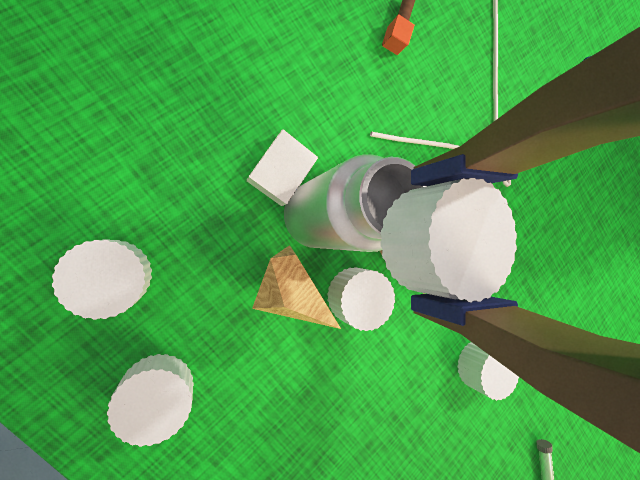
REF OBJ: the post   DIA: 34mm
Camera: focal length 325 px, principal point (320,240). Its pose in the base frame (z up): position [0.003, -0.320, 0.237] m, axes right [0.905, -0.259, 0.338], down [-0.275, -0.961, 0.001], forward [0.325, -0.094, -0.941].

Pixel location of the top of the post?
(397,197)

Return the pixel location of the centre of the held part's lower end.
(422,240)

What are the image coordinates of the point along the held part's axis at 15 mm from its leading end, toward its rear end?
(453,239)

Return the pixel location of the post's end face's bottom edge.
(400,236)

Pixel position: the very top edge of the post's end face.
(393,158)

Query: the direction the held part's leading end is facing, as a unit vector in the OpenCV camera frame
[-0.42, 0.01, 0.91]

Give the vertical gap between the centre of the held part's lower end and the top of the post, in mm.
8

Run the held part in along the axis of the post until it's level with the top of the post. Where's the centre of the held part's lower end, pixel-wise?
(410,240)

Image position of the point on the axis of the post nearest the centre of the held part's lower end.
(409,194)

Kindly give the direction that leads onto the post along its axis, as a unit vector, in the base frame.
[0.00, 0.00, -1.00]

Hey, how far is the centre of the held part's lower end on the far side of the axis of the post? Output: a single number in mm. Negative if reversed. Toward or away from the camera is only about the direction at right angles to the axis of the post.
4

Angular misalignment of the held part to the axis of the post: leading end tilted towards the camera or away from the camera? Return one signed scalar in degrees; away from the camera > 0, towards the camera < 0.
-5

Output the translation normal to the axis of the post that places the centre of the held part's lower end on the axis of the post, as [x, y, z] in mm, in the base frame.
[-1.2, 18.6, 0.0]

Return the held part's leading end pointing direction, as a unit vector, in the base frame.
[-0.09, 0.02, -1.00]
